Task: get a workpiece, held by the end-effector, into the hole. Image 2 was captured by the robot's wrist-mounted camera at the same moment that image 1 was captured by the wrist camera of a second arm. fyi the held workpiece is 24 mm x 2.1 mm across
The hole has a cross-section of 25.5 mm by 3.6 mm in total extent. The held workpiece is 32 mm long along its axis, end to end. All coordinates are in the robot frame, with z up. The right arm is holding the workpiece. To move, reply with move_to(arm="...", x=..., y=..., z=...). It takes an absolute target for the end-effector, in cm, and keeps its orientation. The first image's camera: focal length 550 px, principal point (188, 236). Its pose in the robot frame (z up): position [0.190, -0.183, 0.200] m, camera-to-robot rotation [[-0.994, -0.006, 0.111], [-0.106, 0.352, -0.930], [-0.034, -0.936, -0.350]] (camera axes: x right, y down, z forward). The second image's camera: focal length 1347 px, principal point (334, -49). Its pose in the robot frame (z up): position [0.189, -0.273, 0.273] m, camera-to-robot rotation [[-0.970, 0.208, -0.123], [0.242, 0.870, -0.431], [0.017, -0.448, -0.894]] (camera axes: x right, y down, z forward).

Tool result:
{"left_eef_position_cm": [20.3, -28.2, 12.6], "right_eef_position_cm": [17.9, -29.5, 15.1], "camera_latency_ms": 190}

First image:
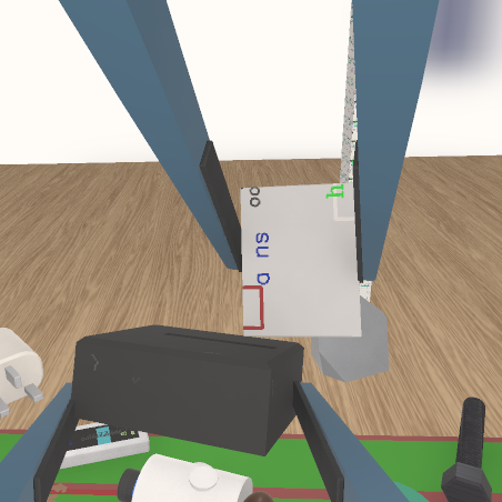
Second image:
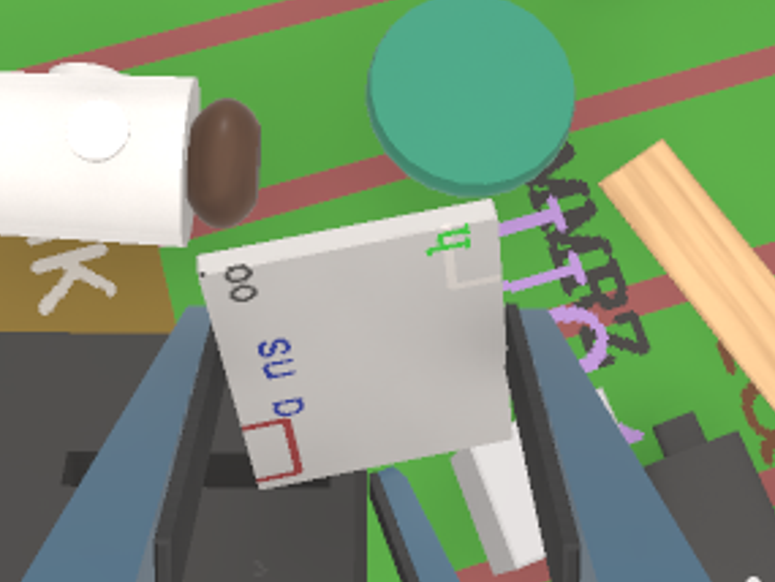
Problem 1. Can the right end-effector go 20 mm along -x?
move_to(arm="right", x=15.9, y=-29.5, z=15.1)
